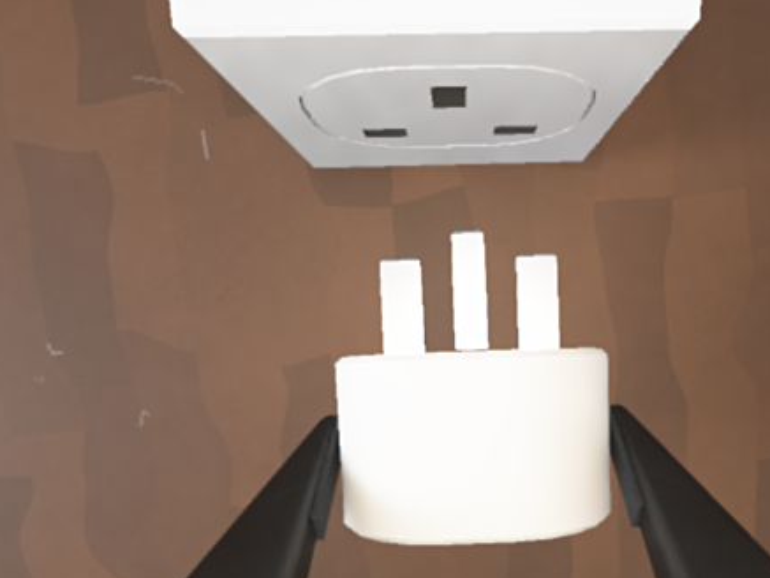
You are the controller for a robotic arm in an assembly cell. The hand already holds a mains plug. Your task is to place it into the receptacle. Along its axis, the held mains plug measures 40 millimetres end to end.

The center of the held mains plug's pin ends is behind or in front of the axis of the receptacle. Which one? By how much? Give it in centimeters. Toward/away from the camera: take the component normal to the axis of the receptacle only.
0.8 cm in front

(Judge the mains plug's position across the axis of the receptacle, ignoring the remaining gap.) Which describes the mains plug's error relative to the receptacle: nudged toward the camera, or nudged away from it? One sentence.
It's nudged toward the camera.

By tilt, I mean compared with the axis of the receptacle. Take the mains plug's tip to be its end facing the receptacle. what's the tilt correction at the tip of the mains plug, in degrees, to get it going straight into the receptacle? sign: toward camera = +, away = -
+5°

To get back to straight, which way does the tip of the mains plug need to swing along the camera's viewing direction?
Toward the camera

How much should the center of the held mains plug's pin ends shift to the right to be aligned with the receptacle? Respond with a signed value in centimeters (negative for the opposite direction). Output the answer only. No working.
-0.2

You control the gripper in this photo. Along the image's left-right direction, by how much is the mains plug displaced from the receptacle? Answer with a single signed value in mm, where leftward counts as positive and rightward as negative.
-2 mm

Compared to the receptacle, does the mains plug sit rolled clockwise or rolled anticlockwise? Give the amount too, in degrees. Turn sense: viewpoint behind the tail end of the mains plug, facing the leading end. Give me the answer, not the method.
1° anticlockwise
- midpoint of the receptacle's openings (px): [449, 114]
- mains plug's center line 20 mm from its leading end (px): [473, 381]
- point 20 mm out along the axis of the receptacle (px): [455, 247]
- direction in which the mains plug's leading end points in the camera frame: [-0.04, -1.00, -0.08]
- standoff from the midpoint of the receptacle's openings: 2.1 cm
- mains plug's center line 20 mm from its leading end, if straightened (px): [472, 380]
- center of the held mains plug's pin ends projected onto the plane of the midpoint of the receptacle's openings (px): [462, 96]
